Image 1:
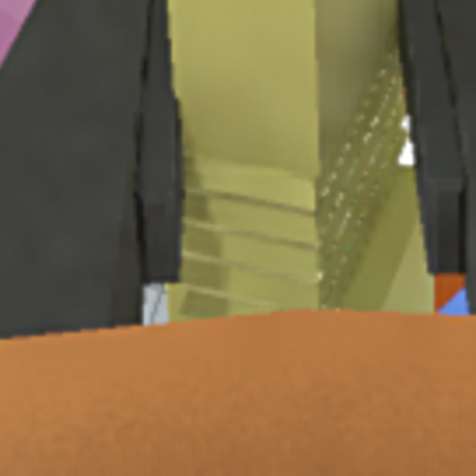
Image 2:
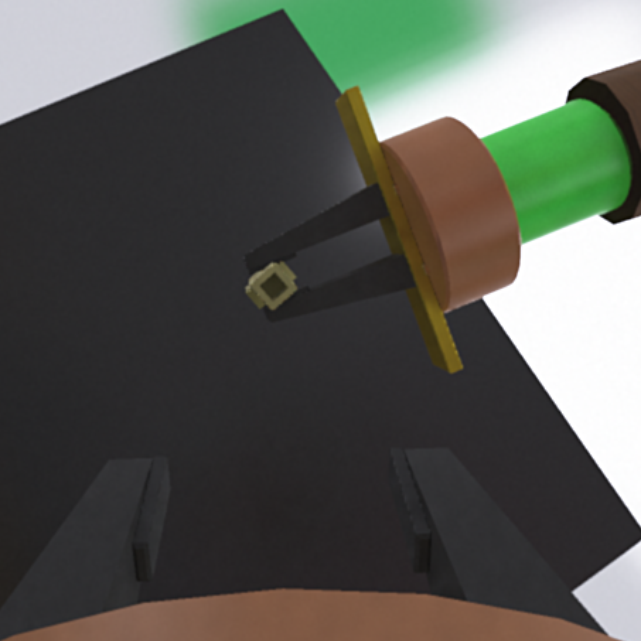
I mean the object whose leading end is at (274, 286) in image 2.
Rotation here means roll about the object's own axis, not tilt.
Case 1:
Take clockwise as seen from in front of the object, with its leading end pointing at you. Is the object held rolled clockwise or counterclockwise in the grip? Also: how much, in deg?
Counterclockwise, 19.4°
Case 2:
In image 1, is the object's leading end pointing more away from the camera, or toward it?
Away
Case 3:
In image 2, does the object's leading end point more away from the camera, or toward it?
Toward
